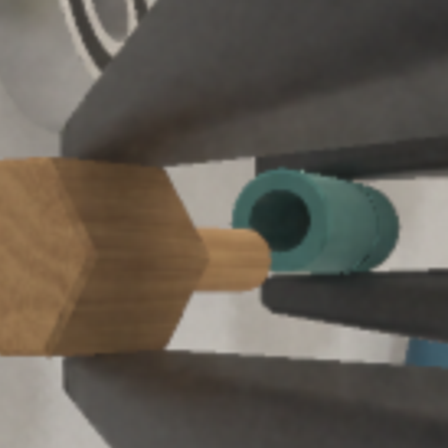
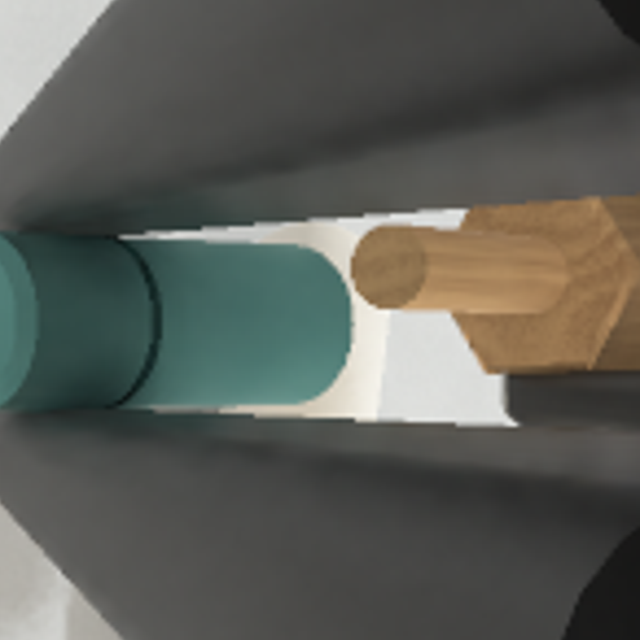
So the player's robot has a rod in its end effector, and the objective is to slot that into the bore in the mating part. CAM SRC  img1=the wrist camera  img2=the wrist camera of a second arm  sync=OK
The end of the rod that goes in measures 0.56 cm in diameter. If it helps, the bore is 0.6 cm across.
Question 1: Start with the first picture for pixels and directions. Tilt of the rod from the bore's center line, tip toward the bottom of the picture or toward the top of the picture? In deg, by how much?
up, 1°

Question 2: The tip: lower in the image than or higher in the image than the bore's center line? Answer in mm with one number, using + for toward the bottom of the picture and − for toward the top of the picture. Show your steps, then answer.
Tip at [242, 260], bore at [279, 220]
Gap along the axis ≈ 9.4 mm
Pushed straight in, it lands at [276, 261]
Its miss has a component of 40.7 px toward the bottom of the picture
Scale that way ≈ 10.56 px/mm
Offset = 40.7 / 10.56 = 3.9 mm
Answer: 3.9

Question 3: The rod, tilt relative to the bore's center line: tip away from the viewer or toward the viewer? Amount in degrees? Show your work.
Tip at [242, 260]
30 mm back along its center line: [45, 257]
If it were straight, that would be at [97, 256]
The difference has a component of 53.6 px away from the viewer
At about 12.38 px/mm, that's 53.6 / 12.38 = 4.3 mm
Its tail end leans asin(4.3 / 30) = 8° that way, so its tip points toward the viewer
Answer: toward, 8°
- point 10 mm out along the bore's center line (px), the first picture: [242, 217]
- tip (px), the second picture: [388, 266]
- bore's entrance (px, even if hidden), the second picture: [294, 324]
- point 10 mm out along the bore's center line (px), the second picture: [399, 325]
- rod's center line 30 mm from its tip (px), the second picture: [597, 279]
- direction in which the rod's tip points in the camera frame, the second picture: [-0.71, 0.00, -0.71]
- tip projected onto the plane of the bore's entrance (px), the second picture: [289, 262]
